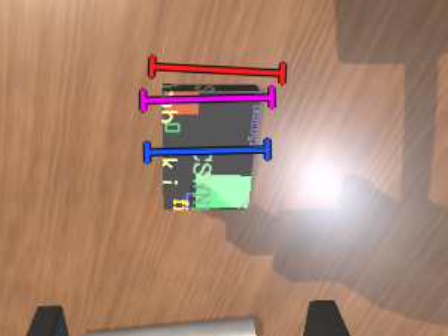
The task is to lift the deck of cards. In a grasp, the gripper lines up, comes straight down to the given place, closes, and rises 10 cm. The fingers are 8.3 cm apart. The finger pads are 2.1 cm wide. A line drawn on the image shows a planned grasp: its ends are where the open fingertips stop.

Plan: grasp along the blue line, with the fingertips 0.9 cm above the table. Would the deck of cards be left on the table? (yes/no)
no
